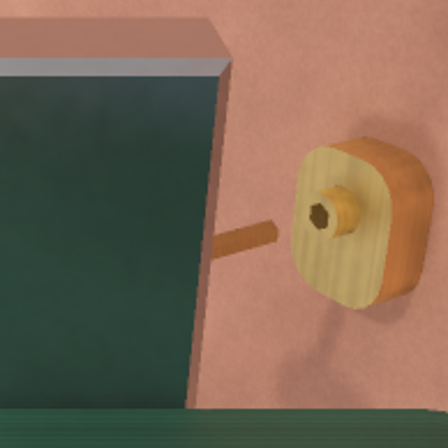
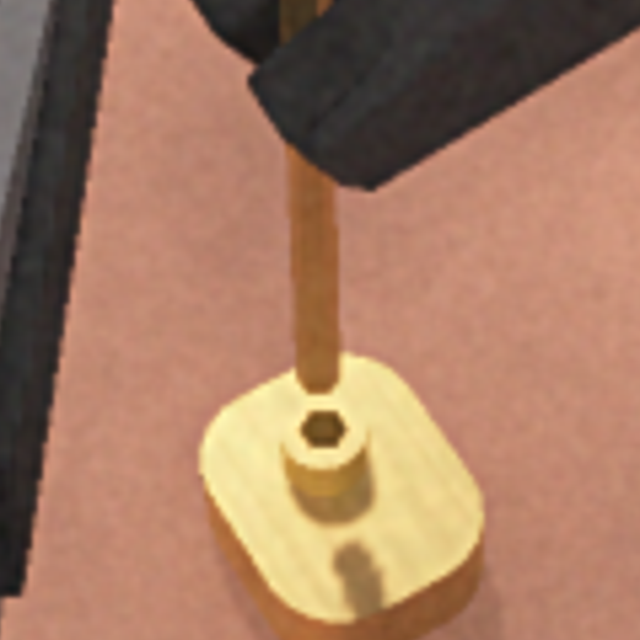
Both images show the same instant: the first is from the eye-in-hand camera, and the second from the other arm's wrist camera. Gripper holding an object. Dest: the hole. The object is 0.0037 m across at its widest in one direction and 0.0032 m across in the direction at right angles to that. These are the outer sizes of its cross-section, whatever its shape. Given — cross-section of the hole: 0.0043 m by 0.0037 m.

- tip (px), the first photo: (271, 231)
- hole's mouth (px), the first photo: (319, 216)
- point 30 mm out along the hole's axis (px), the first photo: (152, 260)
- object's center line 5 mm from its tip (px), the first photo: (244, 238)
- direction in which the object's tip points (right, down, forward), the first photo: [0.87, -0.24, 0.43]
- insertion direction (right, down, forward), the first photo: [0.88, -0.23, 0.42]
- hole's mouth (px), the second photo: (323, 429)
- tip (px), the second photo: (318, 380)
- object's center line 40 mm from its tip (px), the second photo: (308, 79)
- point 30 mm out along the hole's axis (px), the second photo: (309, 223)
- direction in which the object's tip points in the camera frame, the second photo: [0.00, 0.72, 0.70]
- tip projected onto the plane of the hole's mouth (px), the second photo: (322, 436)
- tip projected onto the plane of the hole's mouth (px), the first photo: (317, 218)
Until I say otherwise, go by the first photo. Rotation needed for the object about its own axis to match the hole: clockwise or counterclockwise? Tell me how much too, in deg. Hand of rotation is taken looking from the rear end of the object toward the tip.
Hard to tell from this view: probably between 6 degrees clockwise and 25 degrees counterclockwise. I'd look again from closer, or from another side.
